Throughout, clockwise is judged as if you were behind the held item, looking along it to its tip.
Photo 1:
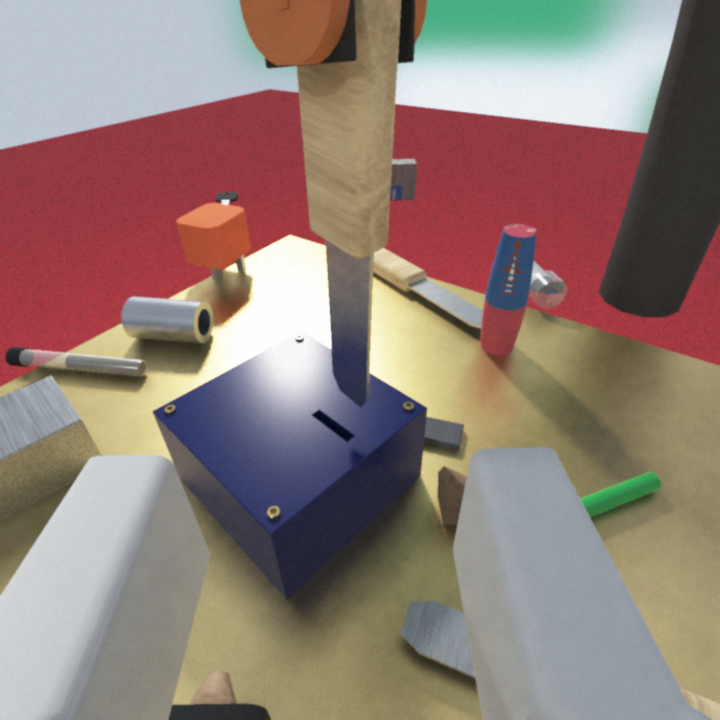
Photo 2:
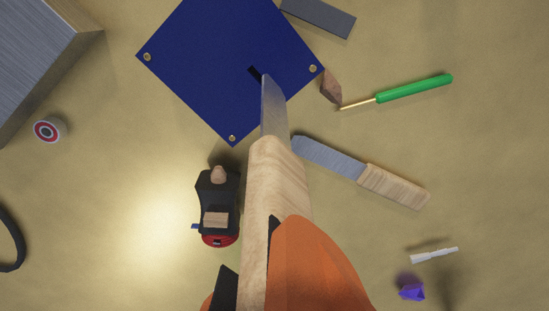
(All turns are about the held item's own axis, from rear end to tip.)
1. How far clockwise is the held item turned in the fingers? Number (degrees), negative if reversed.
7.3
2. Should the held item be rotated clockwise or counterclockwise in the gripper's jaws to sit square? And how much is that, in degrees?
counterclockwise, 7.3°
